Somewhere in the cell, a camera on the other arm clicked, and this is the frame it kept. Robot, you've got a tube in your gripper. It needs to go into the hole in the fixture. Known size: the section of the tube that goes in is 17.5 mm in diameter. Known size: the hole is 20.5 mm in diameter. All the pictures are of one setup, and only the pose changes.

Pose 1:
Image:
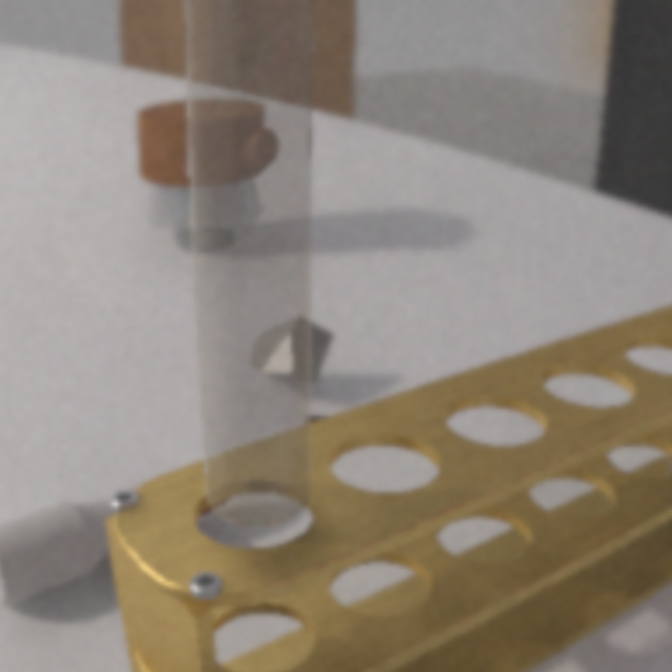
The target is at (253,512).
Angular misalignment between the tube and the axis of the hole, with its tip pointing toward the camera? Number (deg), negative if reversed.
+1
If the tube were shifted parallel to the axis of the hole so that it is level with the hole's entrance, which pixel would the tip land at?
(259,509)

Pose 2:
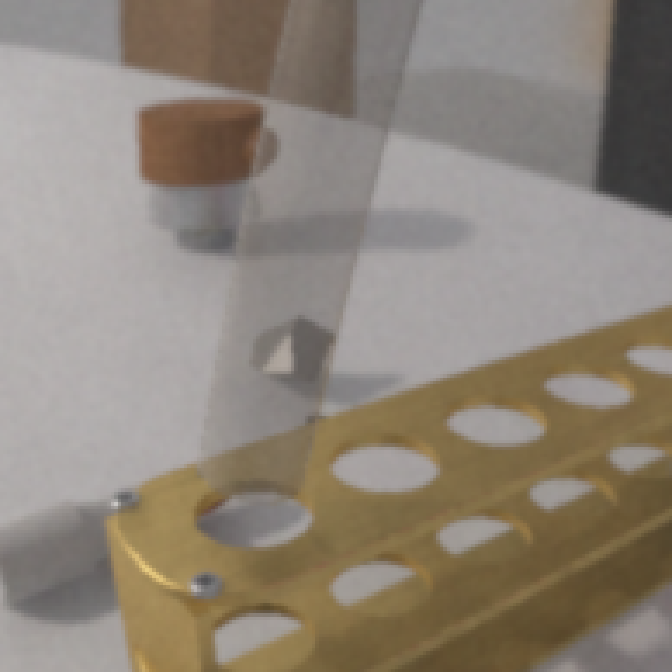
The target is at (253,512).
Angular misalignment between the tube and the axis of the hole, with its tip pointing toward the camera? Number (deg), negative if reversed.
+3
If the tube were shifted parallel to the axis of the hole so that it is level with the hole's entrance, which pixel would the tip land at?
(251,523)

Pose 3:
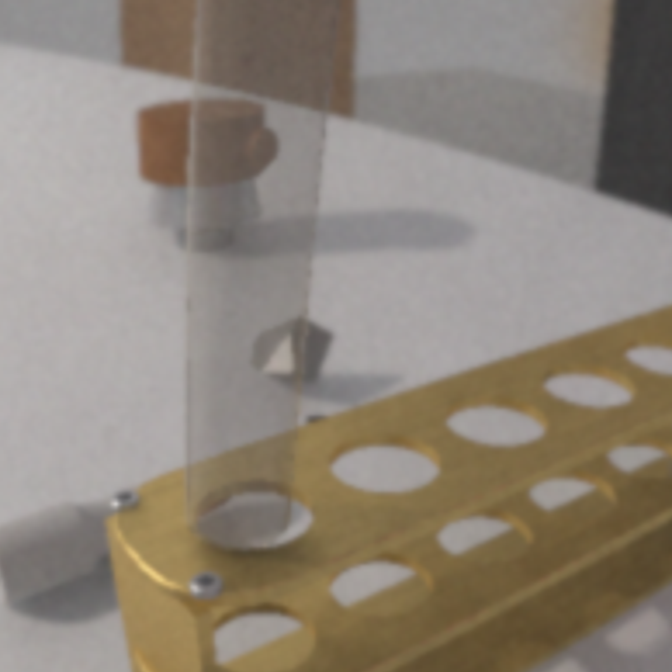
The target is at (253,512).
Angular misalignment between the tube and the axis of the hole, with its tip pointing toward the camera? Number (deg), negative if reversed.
-6
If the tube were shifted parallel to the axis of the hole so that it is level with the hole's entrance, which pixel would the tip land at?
(238,525)

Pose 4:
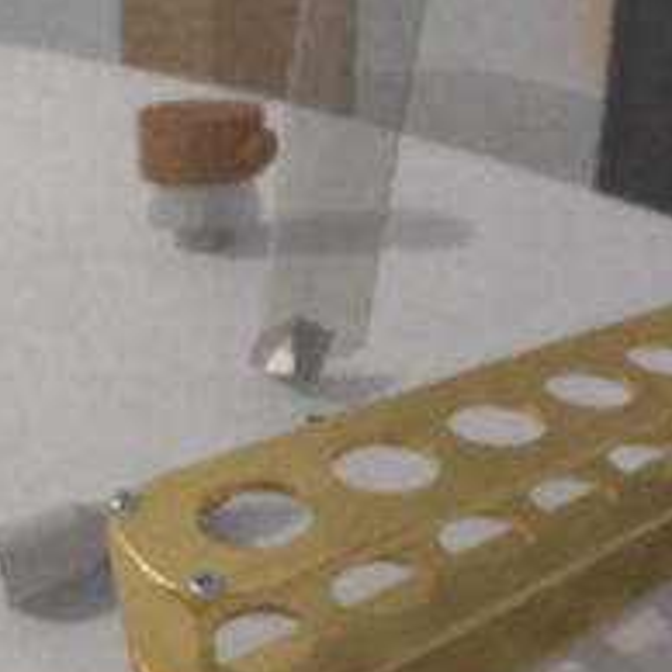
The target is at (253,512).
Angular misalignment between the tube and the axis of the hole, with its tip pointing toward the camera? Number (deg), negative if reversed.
+1
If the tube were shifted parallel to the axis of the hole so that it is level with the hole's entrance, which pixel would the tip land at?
(312,485)

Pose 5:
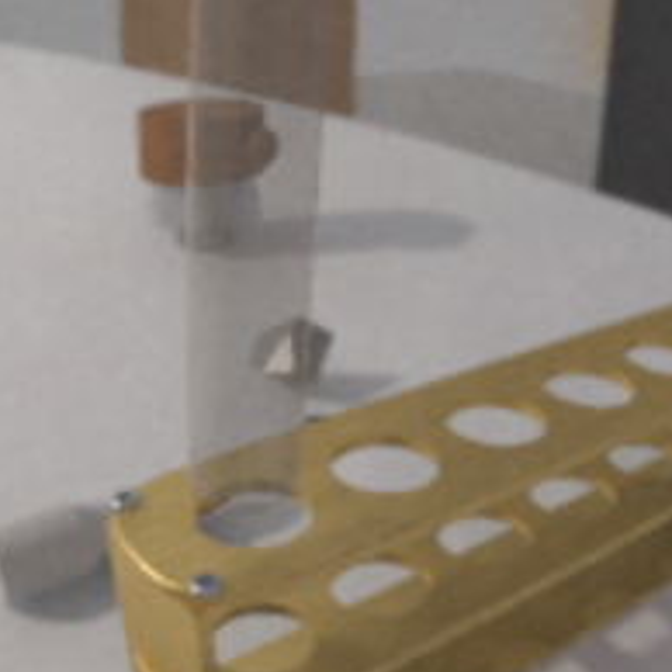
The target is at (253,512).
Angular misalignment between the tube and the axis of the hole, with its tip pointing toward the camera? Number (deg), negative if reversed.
-1
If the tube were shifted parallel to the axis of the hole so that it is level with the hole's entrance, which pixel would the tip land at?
(248,543)

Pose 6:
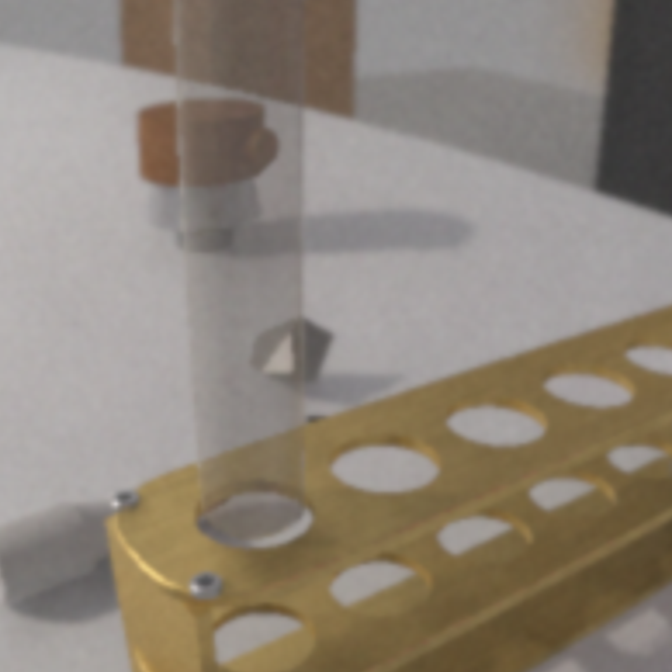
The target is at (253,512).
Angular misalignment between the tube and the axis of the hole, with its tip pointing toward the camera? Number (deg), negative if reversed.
0
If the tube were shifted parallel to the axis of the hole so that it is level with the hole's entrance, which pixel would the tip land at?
(253,512)

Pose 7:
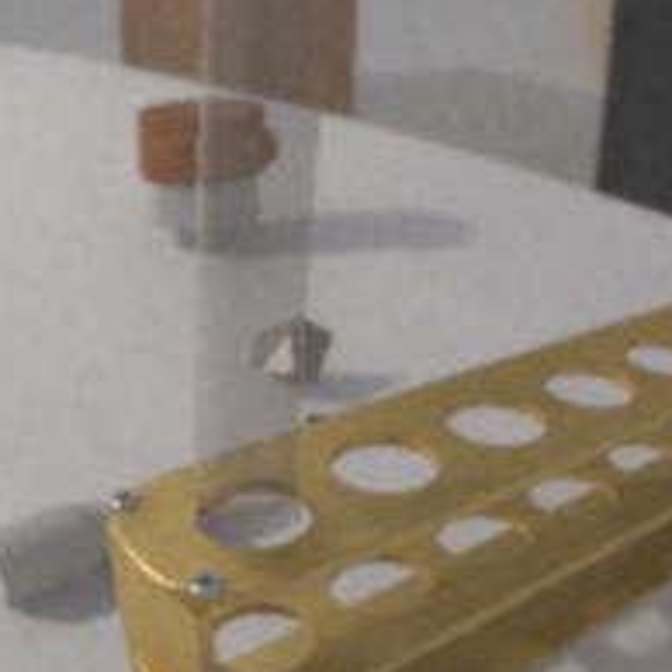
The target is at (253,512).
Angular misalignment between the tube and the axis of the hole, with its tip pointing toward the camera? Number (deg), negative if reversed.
+3
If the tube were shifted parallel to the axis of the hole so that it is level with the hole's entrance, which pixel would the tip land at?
(245,499)

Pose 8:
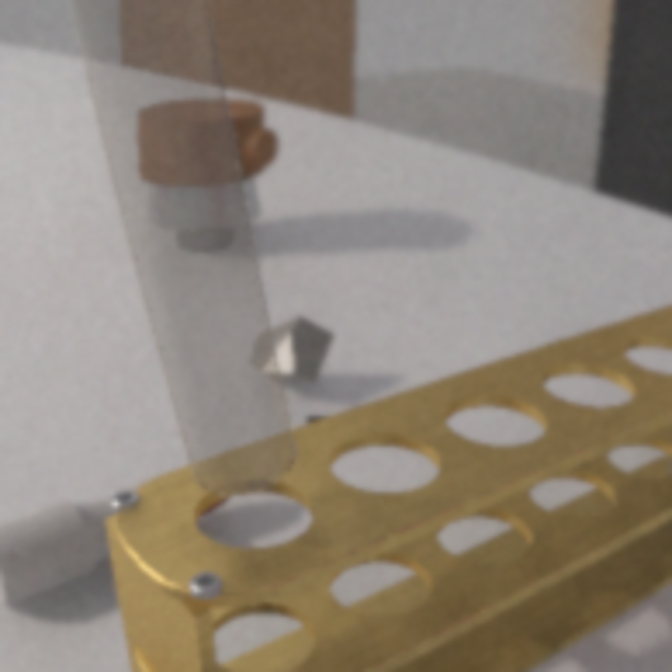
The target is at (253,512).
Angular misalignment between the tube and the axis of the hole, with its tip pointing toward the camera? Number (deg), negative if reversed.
-6
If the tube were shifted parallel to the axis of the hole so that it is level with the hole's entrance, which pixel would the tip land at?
(247,512)
